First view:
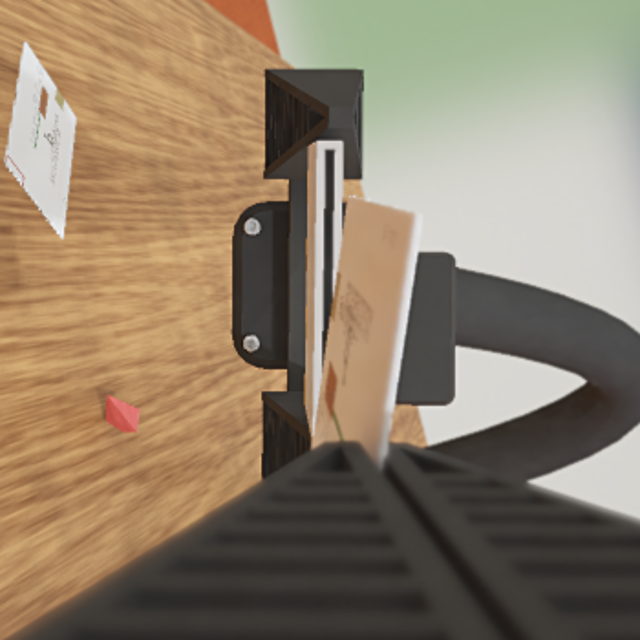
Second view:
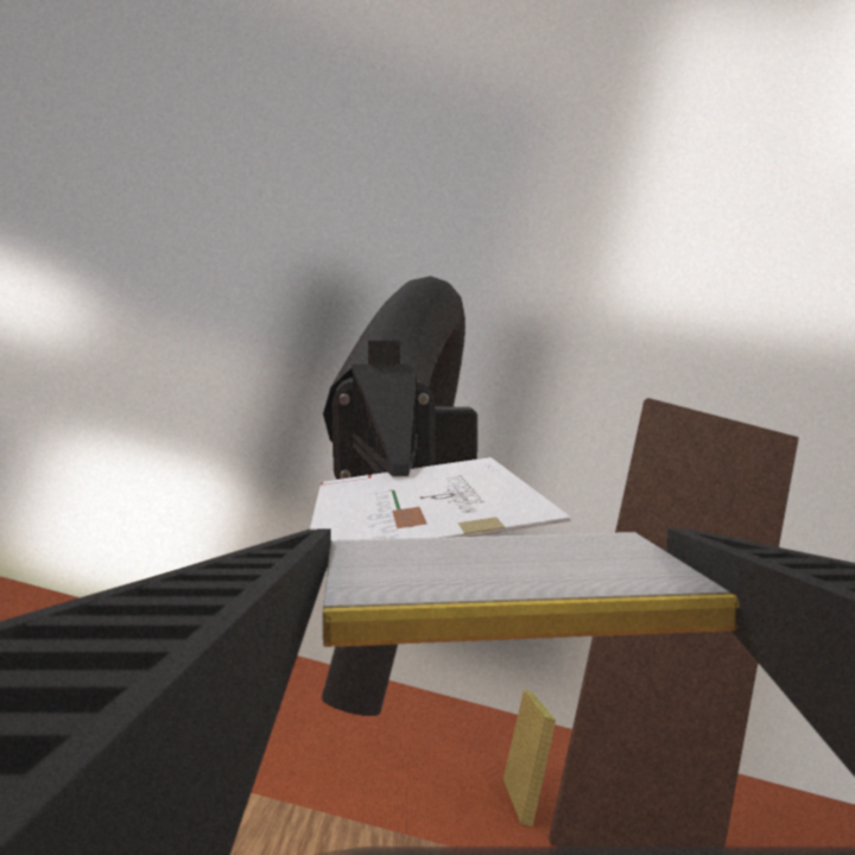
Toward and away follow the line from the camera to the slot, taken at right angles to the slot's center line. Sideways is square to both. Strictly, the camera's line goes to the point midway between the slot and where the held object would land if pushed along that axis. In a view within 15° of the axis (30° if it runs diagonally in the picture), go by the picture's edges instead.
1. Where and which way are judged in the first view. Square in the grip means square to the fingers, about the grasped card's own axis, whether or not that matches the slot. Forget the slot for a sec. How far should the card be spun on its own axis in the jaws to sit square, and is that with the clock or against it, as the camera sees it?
7.4 degrees against the clock
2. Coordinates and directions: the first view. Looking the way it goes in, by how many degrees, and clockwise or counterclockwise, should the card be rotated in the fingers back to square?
It should be rotated 7.4° counterclockwise back to square.
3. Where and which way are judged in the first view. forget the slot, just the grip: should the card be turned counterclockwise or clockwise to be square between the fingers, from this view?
counterclockwise
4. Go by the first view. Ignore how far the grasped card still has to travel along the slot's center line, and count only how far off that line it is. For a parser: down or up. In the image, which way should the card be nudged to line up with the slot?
up
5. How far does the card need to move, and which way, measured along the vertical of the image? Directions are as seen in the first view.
7.8 mm toward the top
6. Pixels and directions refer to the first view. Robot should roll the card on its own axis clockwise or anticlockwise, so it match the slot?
anticlockwise
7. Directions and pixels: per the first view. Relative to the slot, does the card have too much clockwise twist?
Yes.
